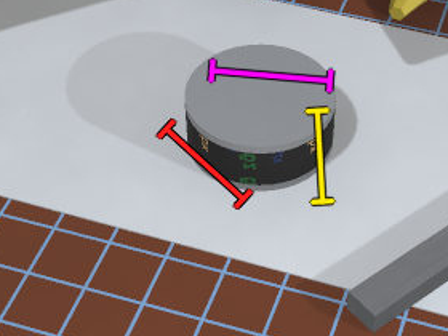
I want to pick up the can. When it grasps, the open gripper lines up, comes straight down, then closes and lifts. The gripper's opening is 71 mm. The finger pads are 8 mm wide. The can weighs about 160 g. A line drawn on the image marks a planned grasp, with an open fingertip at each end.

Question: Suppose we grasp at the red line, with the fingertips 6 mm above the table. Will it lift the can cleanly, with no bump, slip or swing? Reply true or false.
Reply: false
